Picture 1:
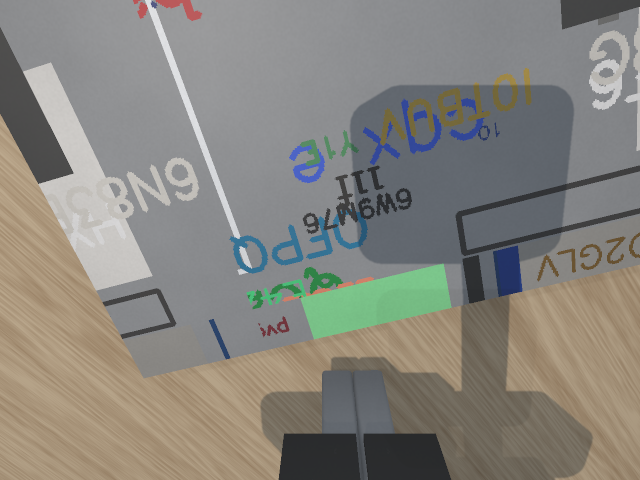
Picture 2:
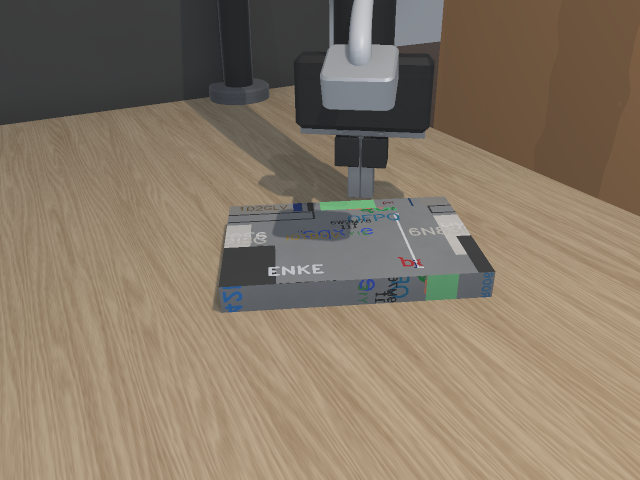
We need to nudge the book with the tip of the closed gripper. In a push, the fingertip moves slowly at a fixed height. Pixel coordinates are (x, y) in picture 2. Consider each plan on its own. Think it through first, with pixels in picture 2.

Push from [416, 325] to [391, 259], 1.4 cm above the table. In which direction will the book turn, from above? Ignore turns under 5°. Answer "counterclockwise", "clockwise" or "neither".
Center of mass: [347, 247]
Looking along the push, its line passes 2.8 cm right of the center of mass.
Pushing on the right turns it counterclockwise.
Answer: counterclockwise

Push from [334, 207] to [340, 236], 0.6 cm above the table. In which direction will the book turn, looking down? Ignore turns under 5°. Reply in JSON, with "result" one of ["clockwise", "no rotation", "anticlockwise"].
Center of mass: [347, 247]
Looking along the push, its line passes 0.2 cm right of the center of mass.
That leaves almost no lever to turn it.
Answer: {"result": "no rotation"}

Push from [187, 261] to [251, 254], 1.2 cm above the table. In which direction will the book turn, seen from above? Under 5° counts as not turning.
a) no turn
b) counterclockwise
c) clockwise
Center of mass: [347, 247]
Looking along the push, its line passes 0.1 cm left of the center of mass.
That leaves almost no lever to turn it.
Answer: a
